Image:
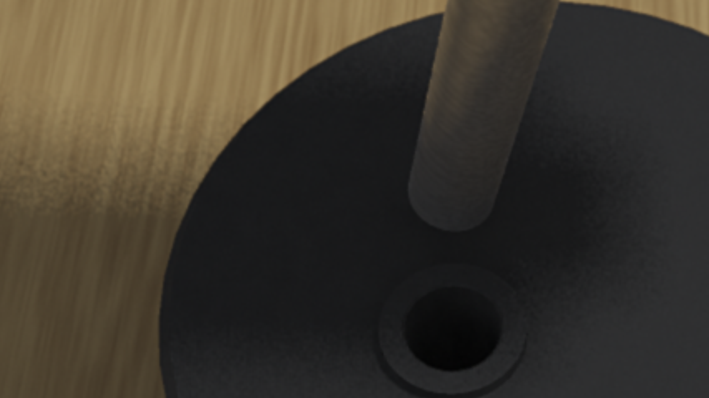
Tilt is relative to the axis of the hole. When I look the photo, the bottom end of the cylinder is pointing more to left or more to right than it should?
left

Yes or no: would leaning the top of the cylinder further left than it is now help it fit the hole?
yes

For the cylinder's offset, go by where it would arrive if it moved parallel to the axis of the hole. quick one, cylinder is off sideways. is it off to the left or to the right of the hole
to the right

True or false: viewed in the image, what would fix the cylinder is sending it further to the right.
False

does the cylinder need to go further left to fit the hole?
yes

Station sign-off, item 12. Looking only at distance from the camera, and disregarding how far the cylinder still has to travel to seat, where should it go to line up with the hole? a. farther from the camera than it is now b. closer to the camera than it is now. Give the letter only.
b

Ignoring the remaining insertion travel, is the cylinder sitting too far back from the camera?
Yes.

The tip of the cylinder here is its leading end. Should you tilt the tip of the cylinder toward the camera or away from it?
toward
